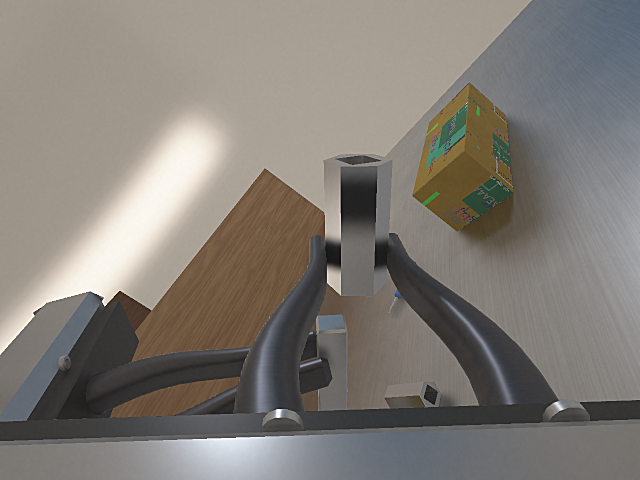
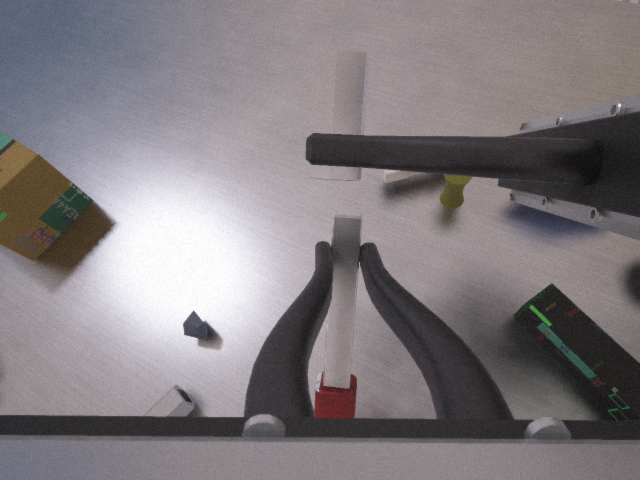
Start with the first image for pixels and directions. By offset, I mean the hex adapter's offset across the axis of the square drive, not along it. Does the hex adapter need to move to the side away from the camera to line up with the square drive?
No

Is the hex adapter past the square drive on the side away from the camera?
Yes

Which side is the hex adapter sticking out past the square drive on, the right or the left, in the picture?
right

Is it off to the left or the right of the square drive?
right

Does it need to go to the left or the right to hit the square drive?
left

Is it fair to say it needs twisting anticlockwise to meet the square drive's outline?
No
